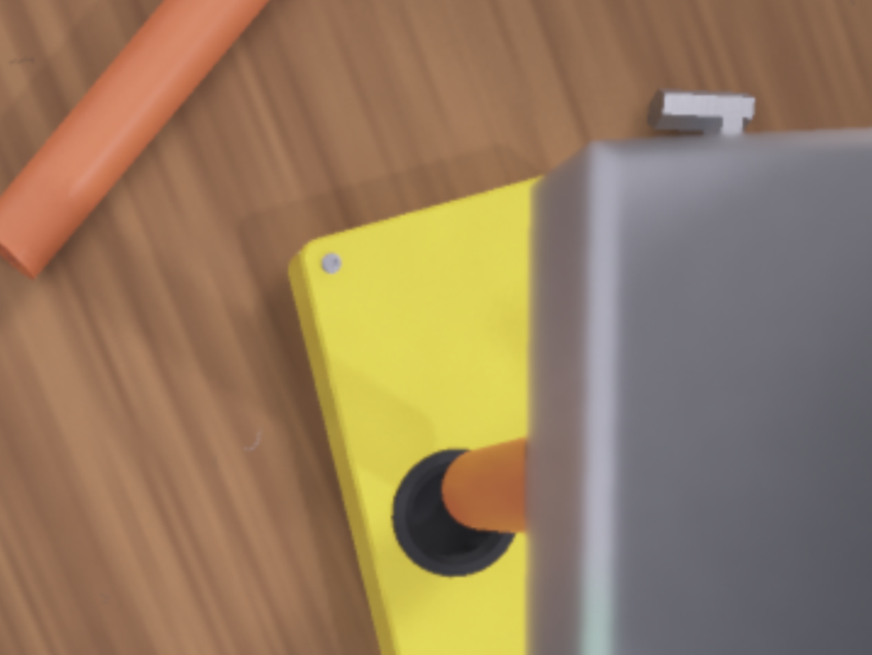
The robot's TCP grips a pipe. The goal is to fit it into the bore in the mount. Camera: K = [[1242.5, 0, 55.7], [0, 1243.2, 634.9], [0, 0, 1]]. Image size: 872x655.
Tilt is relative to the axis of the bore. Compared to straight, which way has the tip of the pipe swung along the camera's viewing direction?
Away from the camera

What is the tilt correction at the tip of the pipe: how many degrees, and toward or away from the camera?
9° toward the camera

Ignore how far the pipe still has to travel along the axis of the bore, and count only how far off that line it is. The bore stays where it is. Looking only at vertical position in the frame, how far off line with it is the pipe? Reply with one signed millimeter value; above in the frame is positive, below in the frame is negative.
+5 mm

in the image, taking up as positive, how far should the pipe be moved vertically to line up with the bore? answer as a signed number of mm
-5 mm

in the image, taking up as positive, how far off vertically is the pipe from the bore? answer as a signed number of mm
+5 mm
